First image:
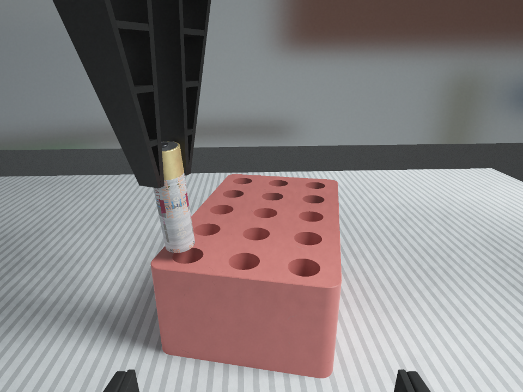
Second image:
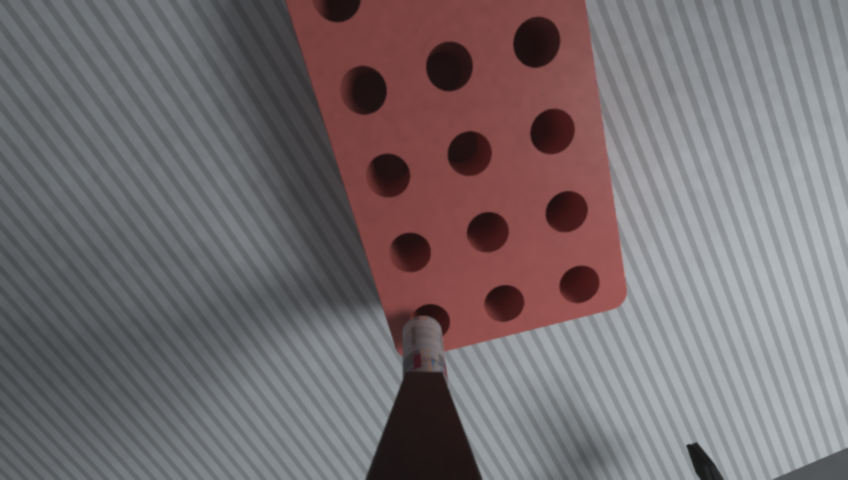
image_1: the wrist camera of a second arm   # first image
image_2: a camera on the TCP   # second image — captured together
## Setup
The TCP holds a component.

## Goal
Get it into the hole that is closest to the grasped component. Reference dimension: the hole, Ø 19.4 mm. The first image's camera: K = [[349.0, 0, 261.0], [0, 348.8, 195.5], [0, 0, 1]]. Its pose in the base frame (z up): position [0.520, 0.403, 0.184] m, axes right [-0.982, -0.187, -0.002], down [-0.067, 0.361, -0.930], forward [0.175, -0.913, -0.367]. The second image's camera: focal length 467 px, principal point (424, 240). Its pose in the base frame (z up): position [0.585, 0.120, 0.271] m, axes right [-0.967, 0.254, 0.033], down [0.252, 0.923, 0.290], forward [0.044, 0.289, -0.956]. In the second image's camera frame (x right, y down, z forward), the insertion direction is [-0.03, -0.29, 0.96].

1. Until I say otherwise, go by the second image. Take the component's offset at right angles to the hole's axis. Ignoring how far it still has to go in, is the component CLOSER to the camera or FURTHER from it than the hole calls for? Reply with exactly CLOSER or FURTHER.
FURTHER
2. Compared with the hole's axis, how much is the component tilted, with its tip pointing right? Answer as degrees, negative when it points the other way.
0
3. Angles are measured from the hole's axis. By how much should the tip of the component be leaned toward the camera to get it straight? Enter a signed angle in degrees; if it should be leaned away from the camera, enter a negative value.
-6°
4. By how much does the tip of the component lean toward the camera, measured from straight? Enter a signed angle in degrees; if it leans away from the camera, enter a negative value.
6°
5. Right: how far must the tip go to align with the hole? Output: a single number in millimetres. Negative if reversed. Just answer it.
4.3
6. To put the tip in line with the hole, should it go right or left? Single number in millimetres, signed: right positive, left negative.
4.3
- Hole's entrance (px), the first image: (187, 255)
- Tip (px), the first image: (180, 244)
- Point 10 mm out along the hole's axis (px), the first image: (186, 241)
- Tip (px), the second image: (421, 332)
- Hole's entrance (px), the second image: (430, 322)
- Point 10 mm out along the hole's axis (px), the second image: (431, 332)
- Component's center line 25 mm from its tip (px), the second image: (424, 366)
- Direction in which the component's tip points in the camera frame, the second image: [-0.04, -0.40, 0.92]
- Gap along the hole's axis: 7.4 mm
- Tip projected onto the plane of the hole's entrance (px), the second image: (421, 324)
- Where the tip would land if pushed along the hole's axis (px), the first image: (181, 254)
